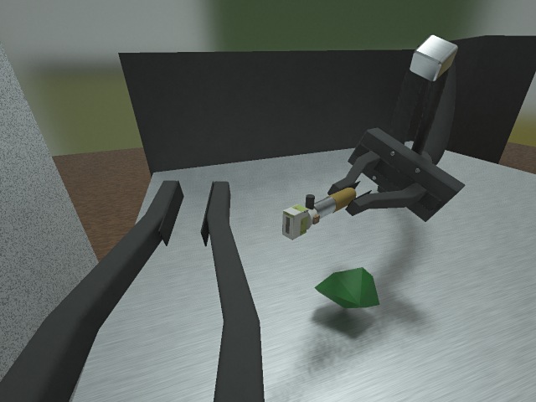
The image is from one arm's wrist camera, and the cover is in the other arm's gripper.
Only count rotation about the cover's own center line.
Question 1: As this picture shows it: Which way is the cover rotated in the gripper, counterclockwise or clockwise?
Counterclockwise

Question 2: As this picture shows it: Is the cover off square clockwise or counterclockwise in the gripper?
Counterclockwise

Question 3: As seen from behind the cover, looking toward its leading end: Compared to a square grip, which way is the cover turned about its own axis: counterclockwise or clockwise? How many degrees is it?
Clockwise, 24°

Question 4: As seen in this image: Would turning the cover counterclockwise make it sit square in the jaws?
No
